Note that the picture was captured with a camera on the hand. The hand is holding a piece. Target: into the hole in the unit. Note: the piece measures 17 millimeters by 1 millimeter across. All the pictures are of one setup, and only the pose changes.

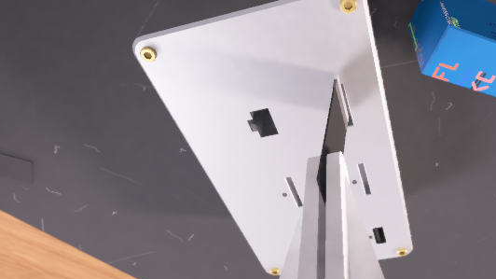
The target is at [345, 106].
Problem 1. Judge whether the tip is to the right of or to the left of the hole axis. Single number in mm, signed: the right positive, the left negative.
-0.9
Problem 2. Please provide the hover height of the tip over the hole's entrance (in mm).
1.2 mm

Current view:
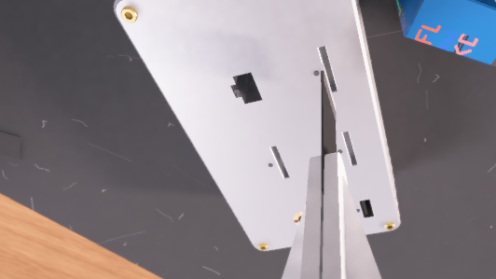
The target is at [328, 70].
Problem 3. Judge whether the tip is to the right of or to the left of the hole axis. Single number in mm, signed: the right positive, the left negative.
0.0
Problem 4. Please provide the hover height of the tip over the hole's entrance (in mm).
9.8 mm

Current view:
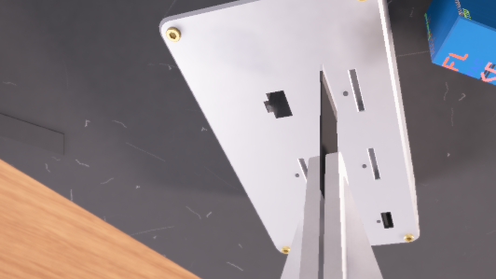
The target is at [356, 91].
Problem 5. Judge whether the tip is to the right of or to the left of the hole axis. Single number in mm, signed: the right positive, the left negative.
-10.2
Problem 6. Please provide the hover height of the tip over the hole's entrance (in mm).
11.0 mm

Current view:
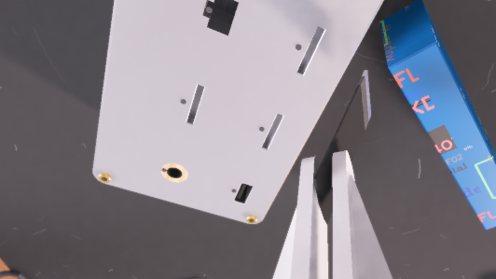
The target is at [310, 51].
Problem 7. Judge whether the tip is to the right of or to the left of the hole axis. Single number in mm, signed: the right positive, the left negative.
19.0
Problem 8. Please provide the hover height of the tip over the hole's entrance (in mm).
9.4 mm

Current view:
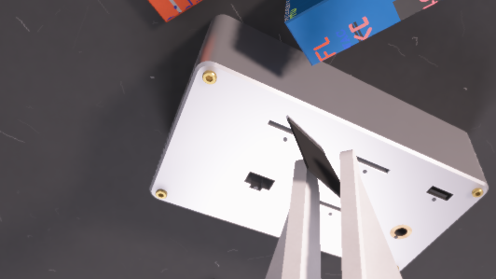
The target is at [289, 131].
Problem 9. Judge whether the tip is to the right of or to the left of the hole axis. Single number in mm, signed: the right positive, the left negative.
5.2
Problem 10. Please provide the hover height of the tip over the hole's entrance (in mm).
12.9 mm

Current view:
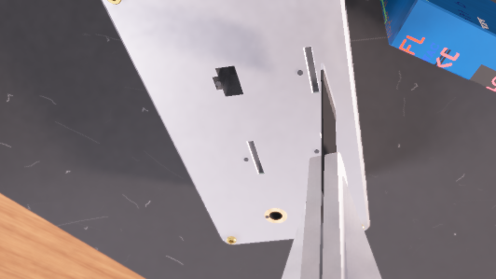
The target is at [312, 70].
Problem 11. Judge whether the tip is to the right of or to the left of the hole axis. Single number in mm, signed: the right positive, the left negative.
5.7
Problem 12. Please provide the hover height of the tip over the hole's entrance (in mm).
10.8 mm

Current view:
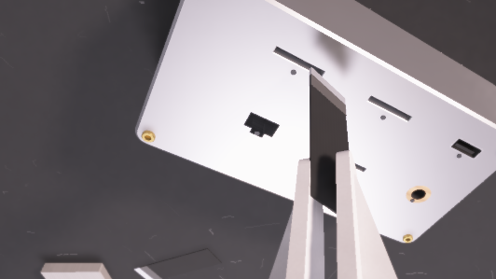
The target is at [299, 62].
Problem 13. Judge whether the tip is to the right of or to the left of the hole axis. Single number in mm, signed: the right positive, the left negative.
9.8
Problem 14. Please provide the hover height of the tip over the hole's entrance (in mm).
4.7 mm

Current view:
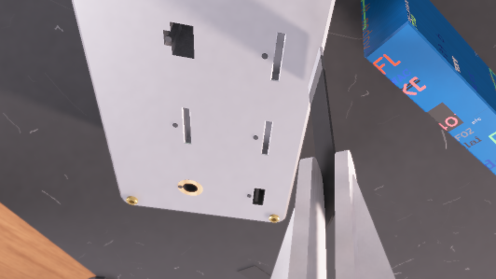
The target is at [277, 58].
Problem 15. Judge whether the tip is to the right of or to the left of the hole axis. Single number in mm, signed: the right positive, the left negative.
12.4
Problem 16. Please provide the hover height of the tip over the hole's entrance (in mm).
1.9 mm
